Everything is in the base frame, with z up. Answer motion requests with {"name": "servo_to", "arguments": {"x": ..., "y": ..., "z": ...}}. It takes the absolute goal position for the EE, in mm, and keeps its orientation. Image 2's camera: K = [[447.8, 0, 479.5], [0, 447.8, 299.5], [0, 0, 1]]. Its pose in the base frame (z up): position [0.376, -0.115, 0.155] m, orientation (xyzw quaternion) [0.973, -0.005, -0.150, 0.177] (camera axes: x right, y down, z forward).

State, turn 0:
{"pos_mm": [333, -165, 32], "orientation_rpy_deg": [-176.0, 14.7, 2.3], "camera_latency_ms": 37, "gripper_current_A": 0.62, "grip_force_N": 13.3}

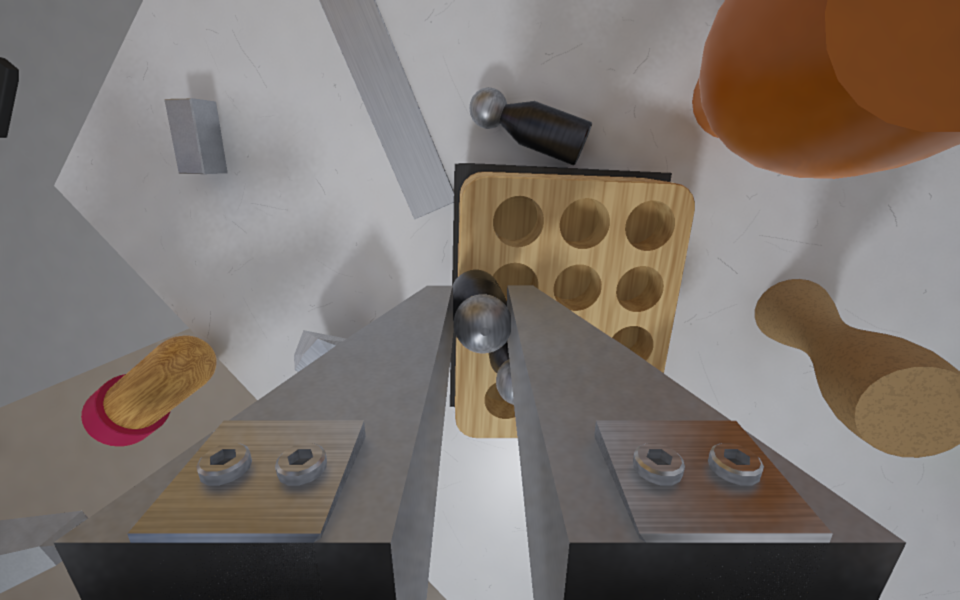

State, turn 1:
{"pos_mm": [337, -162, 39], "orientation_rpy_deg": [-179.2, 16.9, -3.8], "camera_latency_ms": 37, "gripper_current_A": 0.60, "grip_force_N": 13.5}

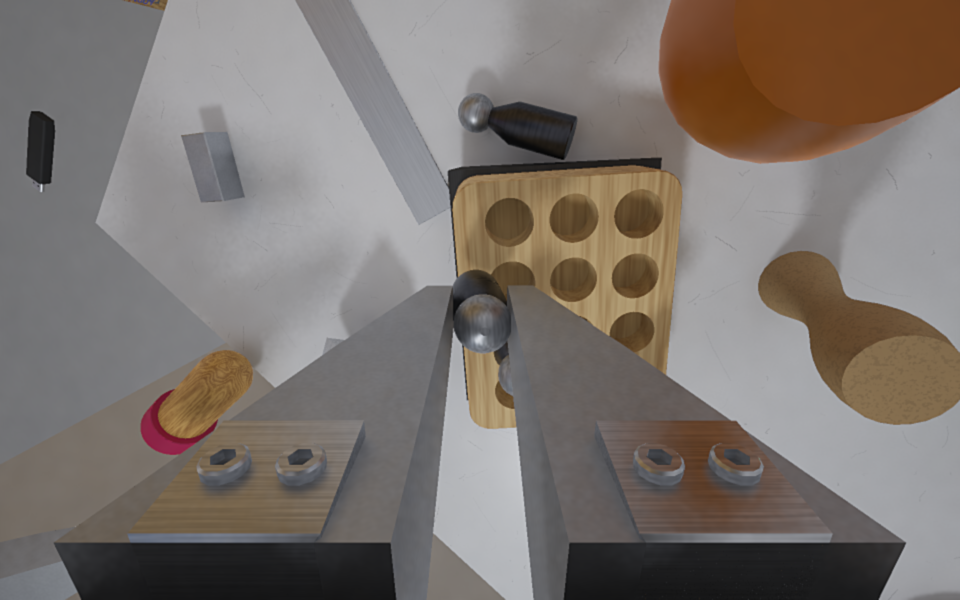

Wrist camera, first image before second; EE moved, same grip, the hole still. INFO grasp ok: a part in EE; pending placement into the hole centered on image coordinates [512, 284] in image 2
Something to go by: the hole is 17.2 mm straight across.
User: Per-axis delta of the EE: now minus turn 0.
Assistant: [4, 3, 7]

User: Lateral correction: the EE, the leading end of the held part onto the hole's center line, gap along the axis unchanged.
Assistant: {"name": "servo_to", "arguments": {"x": 350, "y": -163, "z": 35}}

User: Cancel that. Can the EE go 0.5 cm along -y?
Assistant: {"name": "servo_to", "arguments": {"x": 337, "y": -167, "z": 39}}
